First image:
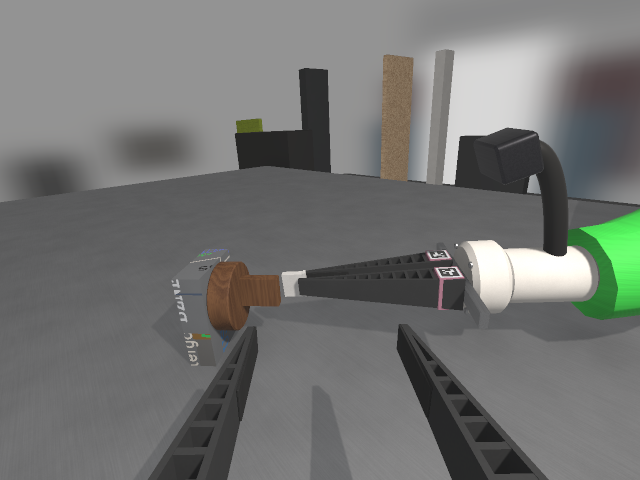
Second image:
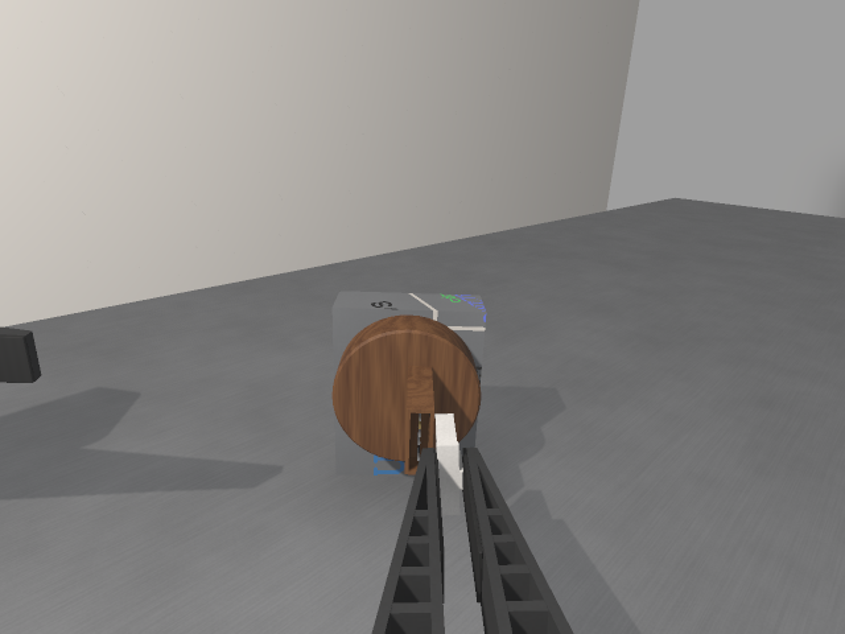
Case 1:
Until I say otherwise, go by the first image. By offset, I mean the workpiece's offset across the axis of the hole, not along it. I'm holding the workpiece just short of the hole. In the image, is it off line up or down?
up
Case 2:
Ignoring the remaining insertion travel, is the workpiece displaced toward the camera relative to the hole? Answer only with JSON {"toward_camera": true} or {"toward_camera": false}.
{"toward_camera": false}
